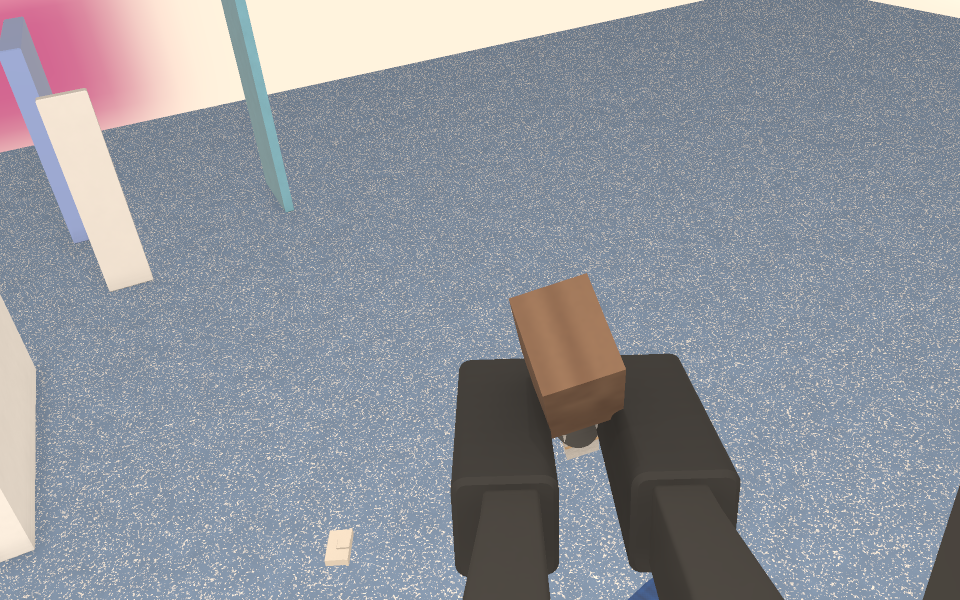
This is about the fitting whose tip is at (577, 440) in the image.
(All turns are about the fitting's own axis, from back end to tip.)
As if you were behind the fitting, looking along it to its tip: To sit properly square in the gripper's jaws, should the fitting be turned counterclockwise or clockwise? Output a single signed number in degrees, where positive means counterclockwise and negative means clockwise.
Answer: -15
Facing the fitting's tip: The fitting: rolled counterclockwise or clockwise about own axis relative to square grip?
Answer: clockwise
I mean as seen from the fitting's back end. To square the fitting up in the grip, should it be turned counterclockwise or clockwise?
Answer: clockwise
